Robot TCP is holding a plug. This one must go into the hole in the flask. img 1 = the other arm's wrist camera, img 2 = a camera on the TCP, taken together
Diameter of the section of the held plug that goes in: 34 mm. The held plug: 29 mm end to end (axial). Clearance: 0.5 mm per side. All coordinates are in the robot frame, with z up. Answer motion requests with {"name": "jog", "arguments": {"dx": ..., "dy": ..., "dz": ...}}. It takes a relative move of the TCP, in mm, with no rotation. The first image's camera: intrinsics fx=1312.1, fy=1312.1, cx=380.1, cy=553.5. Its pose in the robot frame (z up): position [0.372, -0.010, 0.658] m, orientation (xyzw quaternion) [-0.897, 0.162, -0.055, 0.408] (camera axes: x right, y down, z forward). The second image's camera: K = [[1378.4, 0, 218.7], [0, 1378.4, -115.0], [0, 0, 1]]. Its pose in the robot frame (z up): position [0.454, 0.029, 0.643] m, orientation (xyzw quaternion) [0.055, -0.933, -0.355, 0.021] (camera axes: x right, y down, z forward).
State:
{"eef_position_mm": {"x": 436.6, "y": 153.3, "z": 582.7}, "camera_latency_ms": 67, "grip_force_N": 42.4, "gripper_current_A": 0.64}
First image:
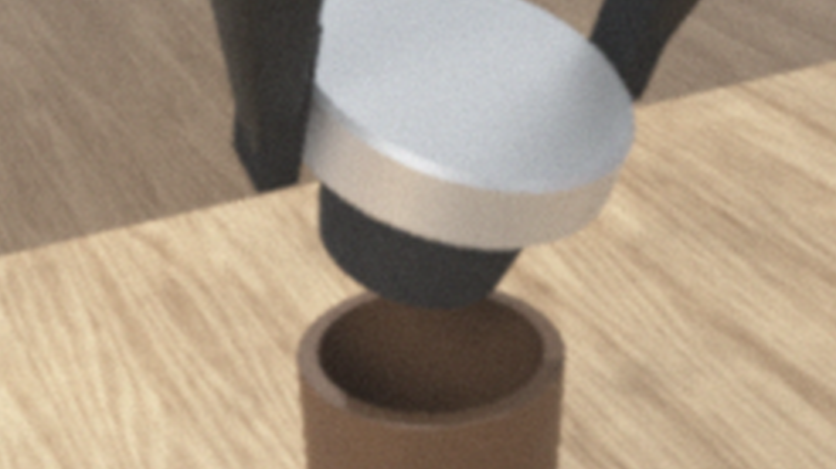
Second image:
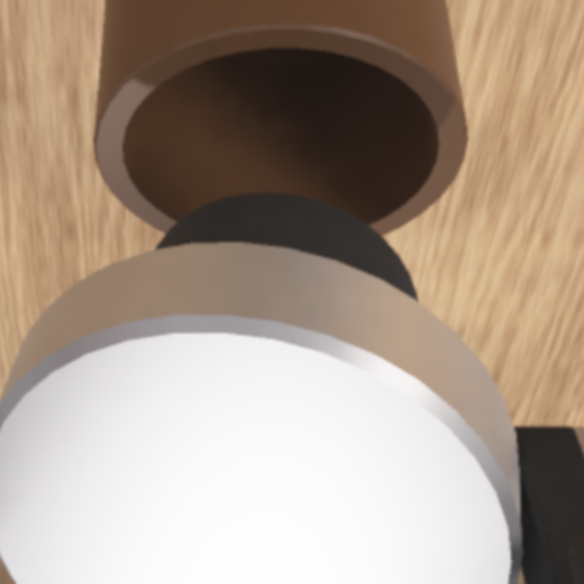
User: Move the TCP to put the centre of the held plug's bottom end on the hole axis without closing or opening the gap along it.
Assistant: {"name": "jog", "arguments": {"dx": 0.4, "dy": -5.9, "dz": 0.0}}
